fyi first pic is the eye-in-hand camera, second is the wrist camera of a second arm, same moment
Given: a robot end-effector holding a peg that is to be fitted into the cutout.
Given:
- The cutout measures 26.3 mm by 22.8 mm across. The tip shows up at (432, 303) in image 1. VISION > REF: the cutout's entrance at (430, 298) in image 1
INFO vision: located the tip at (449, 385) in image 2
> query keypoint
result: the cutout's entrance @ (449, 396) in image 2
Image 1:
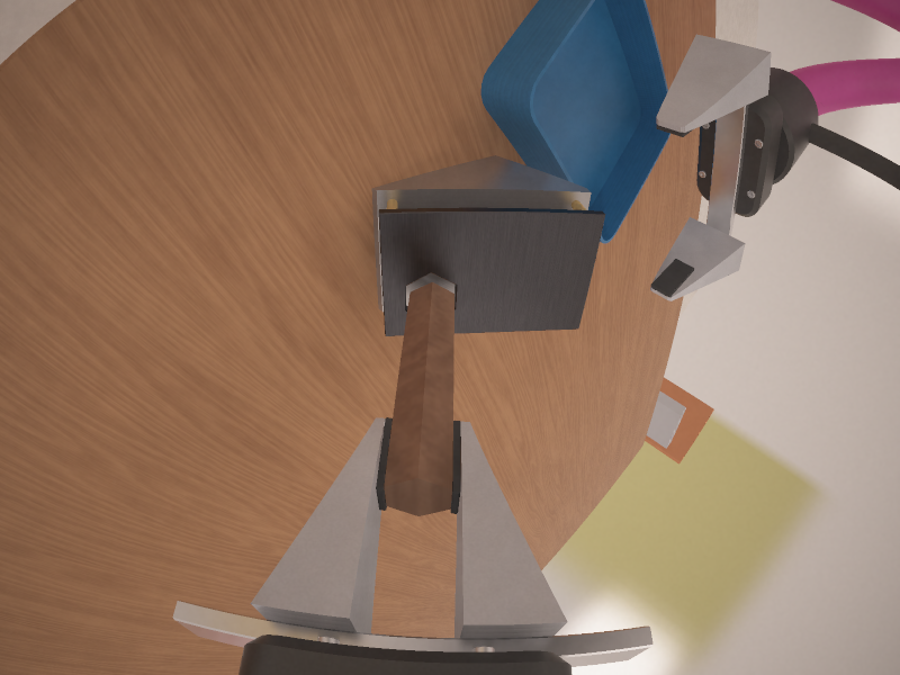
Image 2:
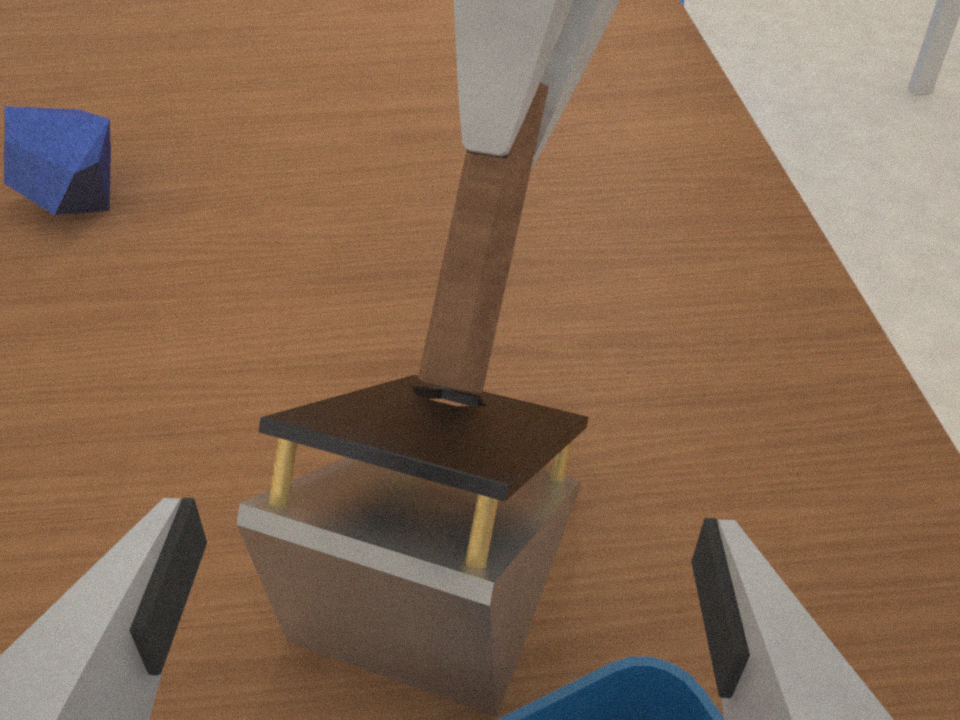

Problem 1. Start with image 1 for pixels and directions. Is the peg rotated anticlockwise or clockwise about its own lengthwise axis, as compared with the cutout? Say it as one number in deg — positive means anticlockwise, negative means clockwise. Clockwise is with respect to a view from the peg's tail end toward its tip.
0
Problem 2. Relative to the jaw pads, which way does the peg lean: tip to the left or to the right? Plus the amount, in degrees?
0°
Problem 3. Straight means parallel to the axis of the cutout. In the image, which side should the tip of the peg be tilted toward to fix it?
Left
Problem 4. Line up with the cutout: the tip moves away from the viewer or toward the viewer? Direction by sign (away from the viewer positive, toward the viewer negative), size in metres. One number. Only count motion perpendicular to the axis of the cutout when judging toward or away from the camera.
-0.0005
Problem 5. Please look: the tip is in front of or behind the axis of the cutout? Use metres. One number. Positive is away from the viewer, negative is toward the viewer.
0.0005
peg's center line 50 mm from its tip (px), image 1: (426, 380)
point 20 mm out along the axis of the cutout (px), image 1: (434, 324)
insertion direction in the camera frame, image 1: [-0.09, -0.63, 0.77]
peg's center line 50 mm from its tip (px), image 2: (481, 236)
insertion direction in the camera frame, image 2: [-0.18, 0.97, 0.15]
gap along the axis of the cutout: 0.0036 m
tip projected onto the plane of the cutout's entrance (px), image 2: (447, 395)
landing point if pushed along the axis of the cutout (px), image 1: (431, 298)
